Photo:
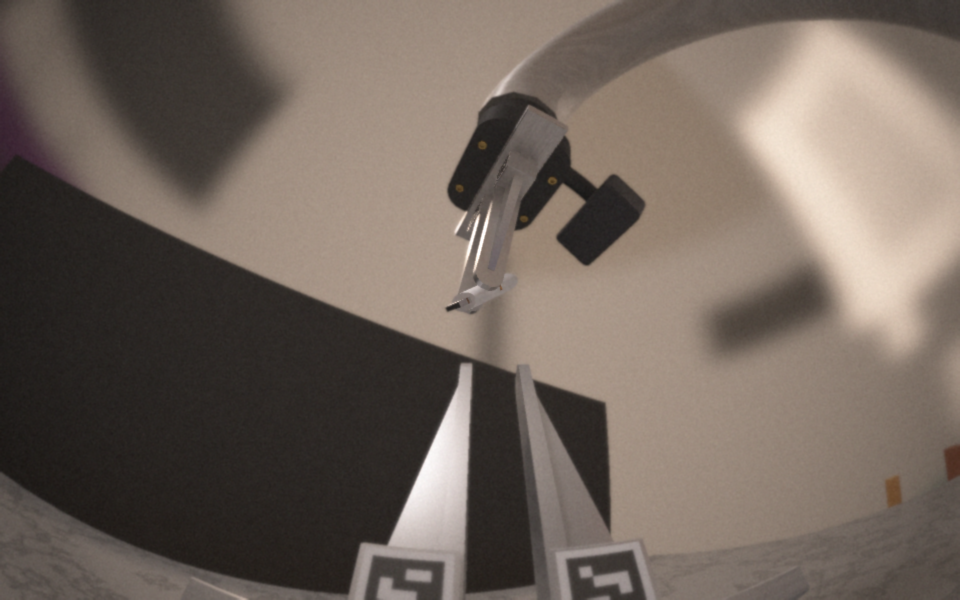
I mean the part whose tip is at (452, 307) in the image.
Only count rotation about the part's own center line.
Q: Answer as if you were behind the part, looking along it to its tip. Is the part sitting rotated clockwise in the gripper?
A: No
